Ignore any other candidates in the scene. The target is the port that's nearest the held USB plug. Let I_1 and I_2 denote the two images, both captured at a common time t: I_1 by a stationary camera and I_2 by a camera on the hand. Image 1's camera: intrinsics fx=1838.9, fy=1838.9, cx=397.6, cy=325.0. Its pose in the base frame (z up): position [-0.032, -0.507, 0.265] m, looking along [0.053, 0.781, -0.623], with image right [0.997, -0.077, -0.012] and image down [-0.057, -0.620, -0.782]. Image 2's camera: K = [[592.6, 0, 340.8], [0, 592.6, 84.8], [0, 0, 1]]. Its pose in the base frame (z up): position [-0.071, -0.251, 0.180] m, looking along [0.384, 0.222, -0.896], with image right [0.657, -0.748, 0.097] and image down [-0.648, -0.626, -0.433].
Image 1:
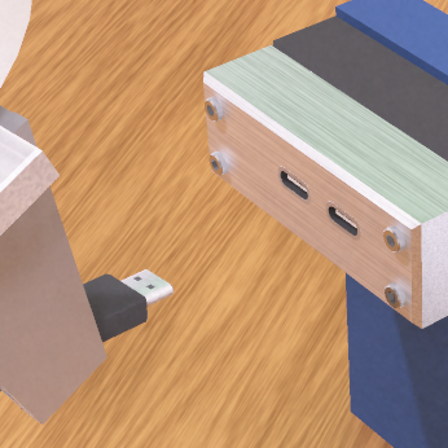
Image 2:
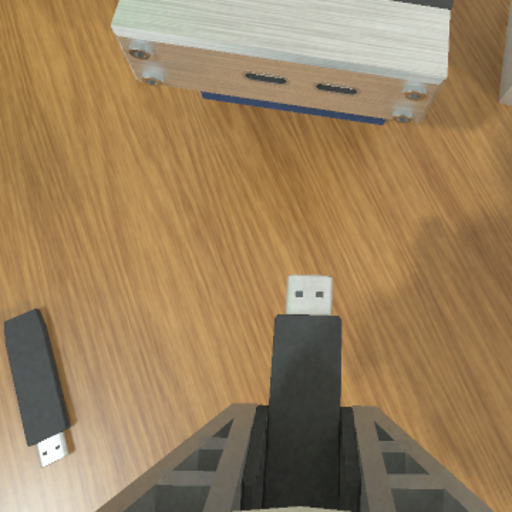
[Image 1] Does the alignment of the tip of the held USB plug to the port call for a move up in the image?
no

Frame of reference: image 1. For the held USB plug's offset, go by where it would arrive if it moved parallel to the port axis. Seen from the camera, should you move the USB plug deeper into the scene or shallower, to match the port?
Deeper

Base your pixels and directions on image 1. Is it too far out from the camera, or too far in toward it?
Too far in toward the camera, 3.1 mm.

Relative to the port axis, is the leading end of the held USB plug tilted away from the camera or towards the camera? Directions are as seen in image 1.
away
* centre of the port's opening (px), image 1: (343, 220)
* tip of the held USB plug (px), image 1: (159, 281)
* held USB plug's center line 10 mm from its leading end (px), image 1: (114, 302)
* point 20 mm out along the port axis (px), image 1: (257, 261)
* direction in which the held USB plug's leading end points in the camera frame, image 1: [0.71, -0.38, 0.59]
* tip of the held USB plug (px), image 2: (310, 276)
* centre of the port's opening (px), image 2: (336, 89)
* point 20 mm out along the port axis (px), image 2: (324, 176)
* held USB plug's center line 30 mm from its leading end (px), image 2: (302, 473)
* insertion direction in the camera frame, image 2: [0.12, -0.89, 0.44]
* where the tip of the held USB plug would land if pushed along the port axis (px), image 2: (337, 78)
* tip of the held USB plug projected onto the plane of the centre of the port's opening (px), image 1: (341, 198)
